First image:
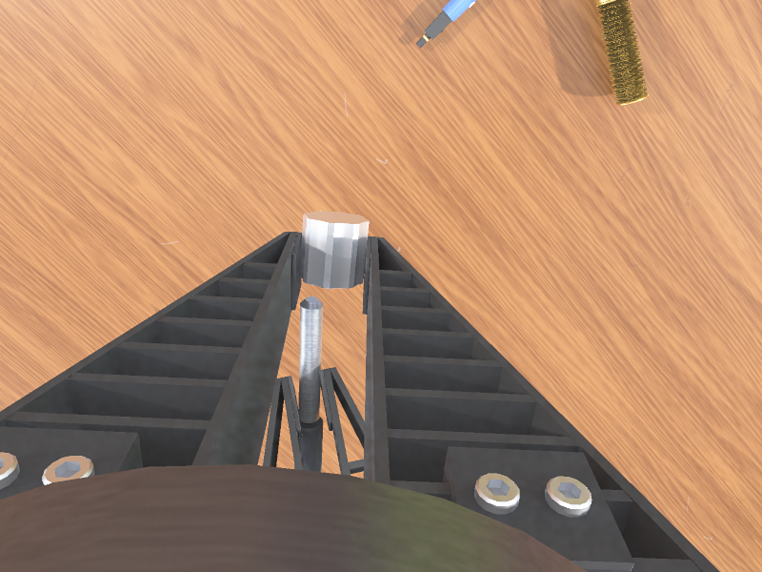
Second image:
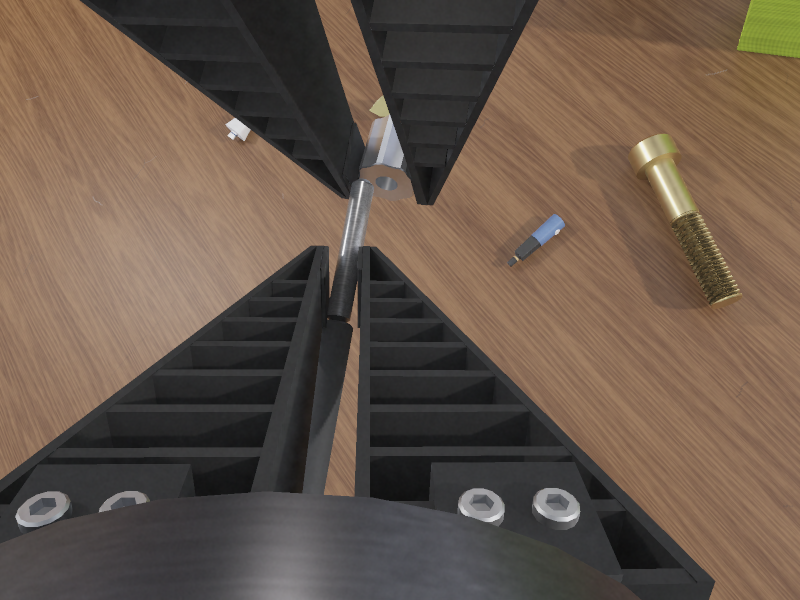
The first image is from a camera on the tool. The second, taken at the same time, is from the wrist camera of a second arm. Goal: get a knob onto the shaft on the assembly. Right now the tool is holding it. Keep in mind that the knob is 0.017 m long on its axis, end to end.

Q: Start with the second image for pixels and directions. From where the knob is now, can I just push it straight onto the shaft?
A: No. Tilt the knob's back end 4 degrees to the left and 8 degrees toward the viewer, pivoting on its leading end. Shift the knob 6 mm to the left and 5 mm toward the viewer. Then guide it straight on.
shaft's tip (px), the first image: (311, 299)
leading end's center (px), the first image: (331, 279)
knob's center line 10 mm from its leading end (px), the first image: (334, 243)
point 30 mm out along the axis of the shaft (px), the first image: (314, 189)
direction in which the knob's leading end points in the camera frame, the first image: [-0.10, 0.95, 0.28]
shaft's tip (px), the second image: (363, 181)
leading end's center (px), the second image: (386, 183)
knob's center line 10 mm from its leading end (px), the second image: (393, 155)
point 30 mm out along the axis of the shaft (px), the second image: (381, 86)
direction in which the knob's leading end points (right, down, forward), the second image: [-0.20, 0.89, -0.42]
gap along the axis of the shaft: 3 mm
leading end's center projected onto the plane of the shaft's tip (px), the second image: (384, 193)
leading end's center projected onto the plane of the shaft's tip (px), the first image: (330, 289)

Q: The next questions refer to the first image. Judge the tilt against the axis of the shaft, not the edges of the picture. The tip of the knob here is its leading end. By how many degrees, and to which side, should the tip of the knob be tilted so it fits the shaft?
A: 2° to the right

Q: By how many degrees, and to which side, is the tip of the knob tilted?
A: 2° to the left
